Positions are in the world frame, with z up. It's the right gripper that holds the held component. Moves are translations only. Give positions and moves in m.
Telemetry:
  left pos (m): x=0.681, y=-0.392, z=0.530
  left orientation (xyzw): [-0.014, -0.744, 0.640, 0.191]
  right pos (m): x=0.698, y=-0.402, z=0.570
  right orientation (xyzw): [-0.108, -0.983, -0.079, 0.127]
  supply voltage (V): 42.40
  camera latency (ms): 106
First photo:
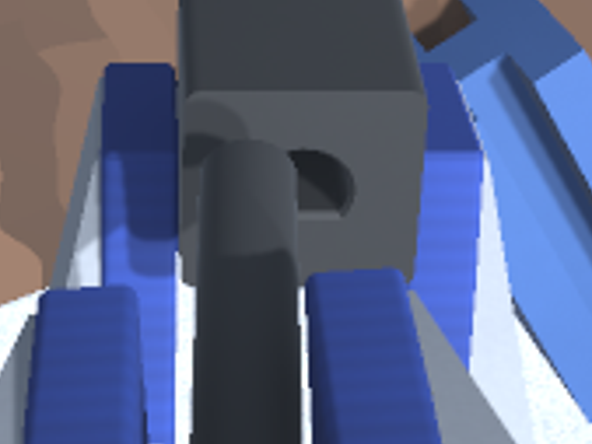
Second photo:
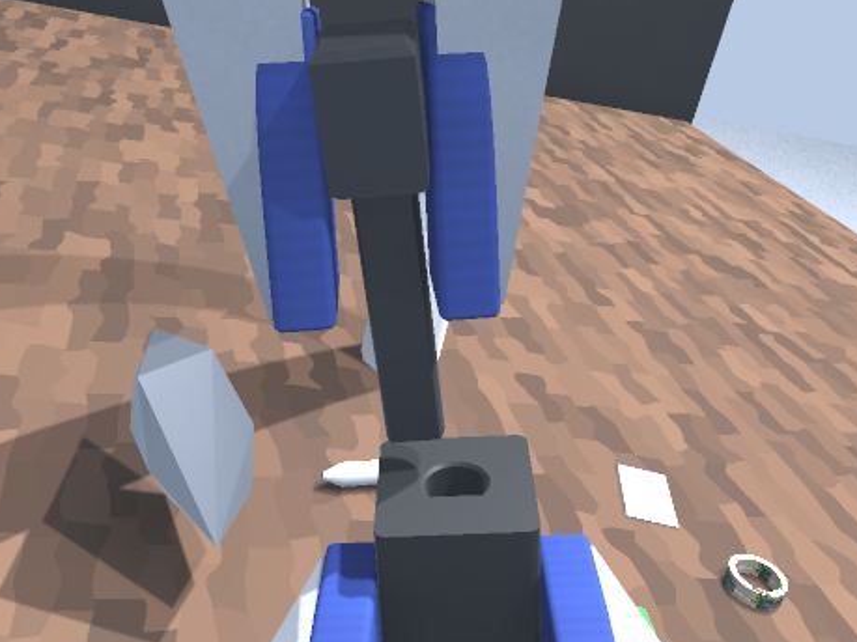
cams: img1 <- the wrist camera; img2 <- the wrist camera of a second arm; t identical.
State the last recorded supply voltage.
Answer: 42.40 V

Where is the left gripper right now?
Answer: x=0.681, y=-0.392, z=0.530

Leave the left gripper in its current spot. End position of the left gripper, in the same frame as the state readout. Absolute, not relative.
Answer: x=0.681, y=-0.392, z=0.530
